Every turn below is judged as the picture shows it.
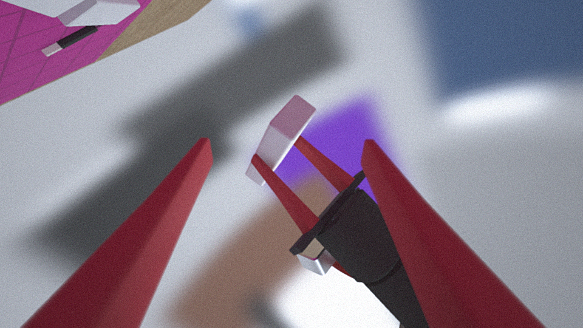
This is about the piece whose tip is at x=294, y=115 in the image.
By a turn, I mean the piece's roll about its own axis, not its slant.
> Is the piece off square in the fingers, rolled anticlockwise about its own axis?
yes
